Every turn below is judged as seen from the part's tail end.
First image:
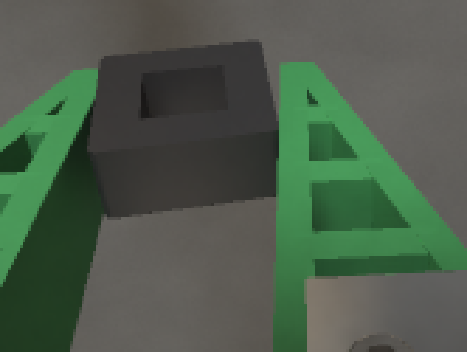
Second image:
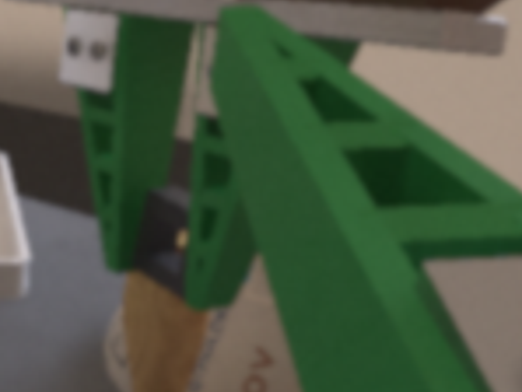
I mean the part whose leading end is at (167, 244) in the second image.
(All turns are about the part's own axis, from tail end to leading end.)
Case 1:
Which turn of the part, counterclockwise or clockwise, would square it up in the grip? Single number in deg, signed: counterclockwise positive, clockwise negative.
-8
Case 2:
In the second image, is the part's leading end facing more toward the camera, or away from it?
toward
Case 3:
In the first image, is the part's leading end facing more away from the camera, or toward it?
away
